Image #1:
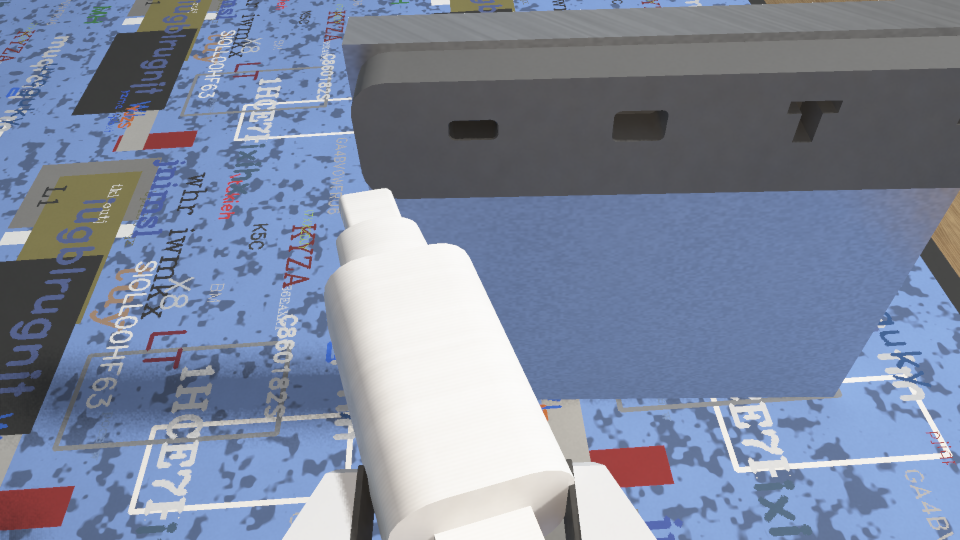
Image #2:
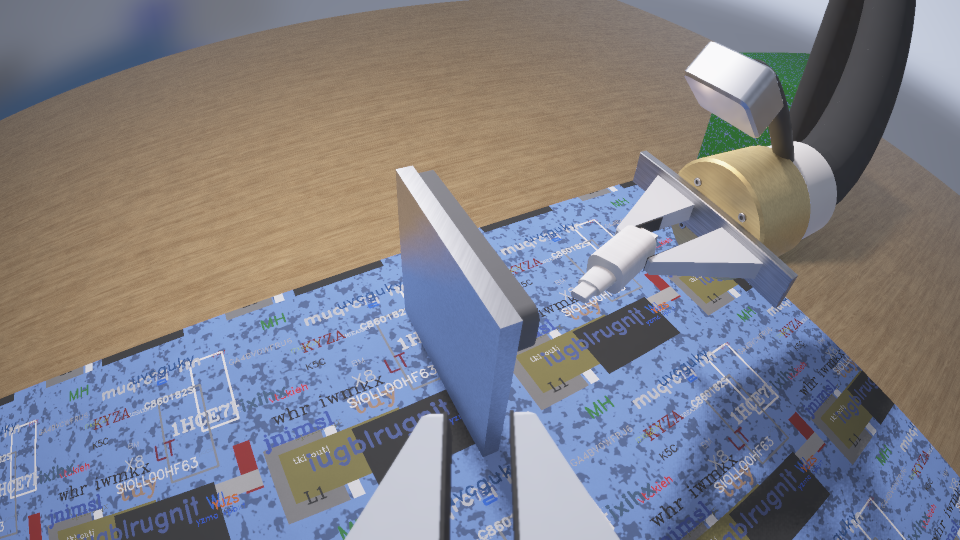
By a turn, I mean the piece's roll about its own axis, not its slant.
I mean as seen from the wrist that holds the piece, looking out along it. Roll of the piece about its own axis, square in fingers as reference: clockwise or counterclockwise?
Clockwise
